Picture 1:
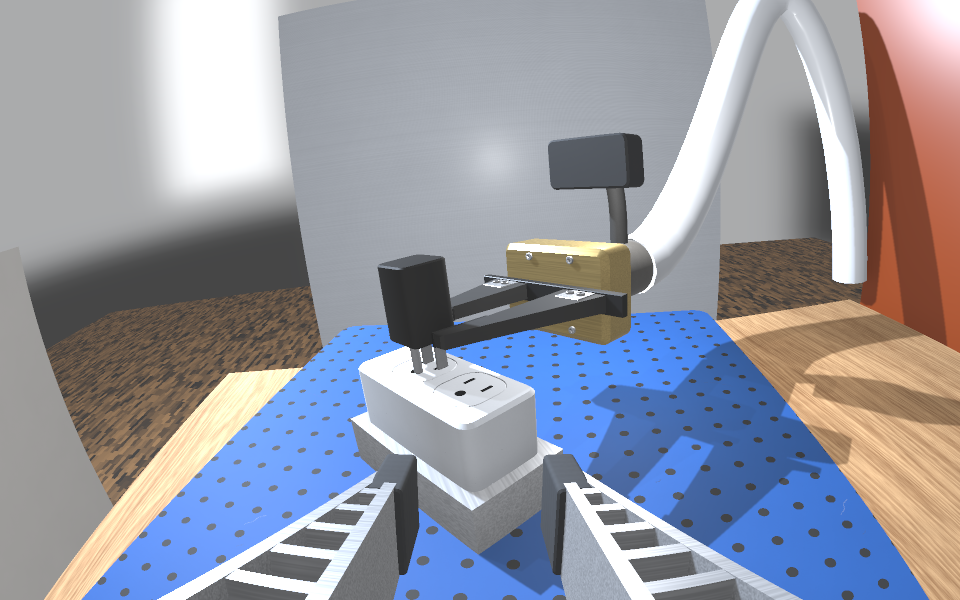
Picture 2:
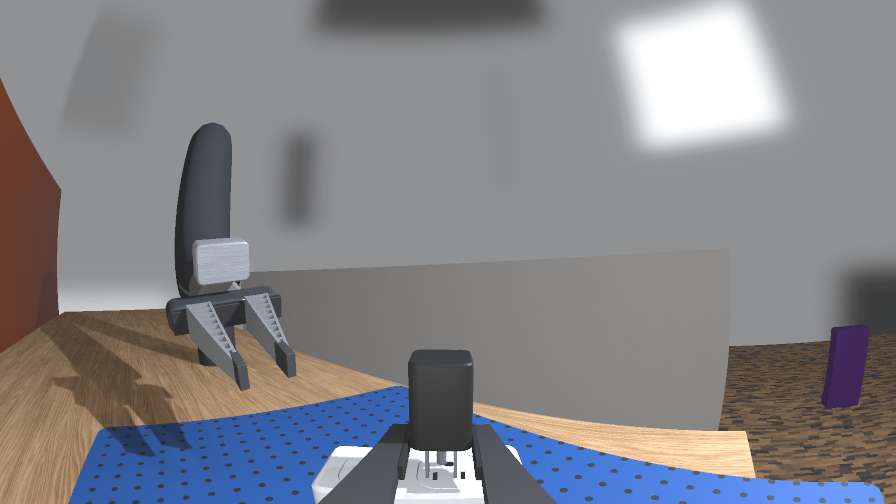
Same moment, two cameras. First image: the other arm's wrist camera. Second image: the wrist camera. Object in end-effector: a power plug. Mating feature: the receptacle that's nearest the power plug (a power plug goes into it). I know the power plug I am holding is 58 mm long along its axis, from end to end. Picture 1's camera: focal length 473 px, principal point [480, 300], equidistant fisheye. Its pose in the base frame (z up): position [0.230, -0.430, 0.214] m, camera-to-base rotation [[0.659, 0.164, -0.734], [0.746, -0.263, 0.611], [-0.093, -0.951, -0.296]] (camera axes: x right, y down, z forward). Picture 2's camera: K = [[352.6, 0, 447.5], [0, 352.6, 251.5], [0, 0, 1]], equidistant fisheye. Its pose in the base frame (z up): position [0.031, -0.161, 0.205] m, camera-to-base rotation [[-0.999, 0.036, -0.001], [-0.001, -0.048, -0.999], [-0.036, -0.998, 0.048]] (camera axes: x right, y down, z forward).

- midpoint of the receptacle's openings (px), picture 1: [424, 367]
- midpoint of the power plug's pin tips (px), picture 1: [427, 368]
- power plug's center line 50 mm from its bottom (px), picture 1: [412, 276]
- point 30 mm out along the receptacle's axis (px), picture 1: [416, 314]
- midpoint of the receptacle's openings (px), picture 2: [448, 470]
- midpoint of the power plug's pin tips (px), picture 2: [441, 469]
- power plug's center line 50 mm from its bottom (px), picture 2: [441, 373]
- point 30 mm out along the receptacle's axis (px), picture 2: [446, 415]
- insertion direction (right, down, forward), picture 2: [0.04, 1.00, -0.05]
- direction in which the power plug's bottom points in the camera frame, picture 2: [0.00, 1.00, -0.05]
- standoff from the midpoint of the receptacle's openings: 0 mm
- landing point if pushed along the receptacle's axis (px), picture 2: [441, 470]
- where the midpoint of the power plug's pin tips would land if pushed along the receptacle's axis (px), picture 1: [428, 369]
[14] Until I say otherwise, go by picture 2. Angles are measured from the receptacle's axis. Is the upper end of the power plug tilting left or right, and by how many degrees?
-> Right, 2 degrees
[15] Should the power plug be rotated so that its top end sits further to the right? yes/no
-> no
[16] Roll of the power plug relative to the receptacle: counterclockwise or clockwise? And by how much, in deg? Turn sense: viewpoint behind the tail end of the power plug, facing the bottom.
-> 0°
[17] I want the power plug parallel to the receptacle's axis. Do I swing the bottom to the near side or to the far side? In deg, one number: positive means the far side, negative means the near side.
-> 0
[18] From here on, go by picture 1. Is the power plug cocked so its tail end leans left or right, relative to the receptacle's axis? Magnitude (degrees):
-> left, 1°
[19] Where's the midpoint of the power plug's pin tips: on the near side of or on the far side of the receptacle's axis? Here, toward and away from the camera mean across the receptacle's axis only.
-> near side
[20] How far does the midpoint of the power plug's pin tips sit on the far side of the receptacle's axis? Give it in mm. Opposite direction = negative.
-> -3
